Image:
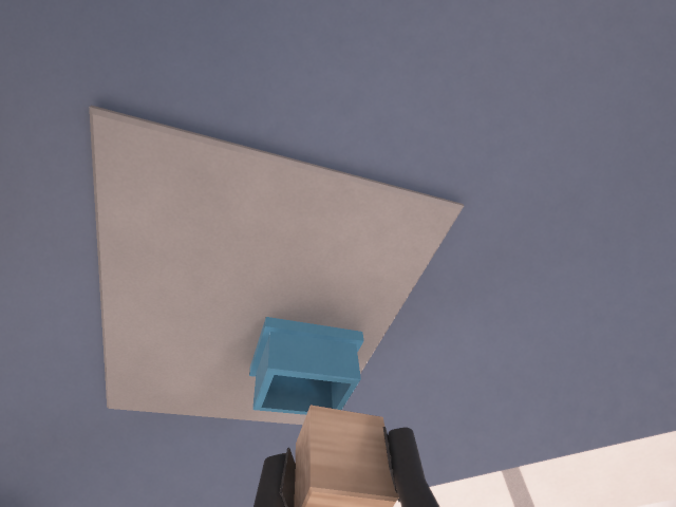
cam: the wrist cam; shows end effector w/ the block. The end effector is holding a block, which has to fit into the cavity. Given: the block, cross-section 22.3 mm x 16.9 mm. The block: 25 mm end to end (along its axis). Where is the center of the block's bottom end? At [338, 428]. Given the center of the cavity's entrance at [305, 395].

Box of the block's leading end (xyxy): [298, 405, 380, 450]
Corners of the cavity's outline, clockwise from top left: [274, 374], [351, 383], [332, 414], [261, 407]
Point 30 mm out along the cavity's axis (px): [307, 504]
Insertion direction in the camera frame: [-0.08, -0.65, 0.76]
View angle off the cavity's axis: 59°
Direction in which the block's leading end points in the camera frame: [-0.07, -0.47, 0.88]
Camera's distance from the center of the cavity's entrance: 13.1 cm
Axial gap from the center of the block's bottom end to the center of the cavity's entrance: 8.8 mm
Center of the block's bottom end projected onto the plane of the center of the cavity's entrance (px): [336, 401]
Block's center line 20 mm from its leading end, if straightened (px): [344, 502]
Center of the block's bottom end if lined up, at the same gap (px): [305, 423]
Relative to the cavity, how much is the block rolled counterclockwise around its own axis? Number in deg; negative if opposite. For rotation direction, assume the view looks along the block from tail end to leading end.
0
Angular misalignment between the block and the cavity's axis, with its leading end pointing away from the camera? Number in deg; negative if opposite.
12
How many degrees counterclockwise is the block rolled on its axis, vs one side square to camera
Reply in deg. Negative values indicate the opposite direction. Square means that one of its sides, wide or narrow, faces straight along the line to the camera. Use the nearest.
-20
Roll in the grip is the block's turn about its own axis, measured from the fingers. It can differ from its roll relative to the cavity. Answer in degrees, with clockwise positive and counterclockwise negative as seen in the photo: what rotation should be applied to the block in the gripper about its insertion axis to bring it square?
-32°
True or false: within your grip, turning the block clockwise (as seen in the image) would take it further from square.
True
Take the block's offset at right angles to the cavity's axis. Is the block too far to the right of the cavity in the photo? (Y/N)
Y
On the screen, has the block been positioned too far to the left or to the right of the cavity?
It has been positioned too far to the right.
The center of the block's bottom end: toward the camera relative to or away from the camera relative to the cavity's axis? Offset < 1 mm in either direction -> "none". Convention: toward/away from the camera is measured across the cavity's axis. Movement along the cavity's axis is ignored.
Away
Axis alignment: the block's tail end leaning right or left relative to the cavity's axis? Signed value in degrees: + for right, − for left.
-1
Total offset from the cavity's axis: 10.8 mm
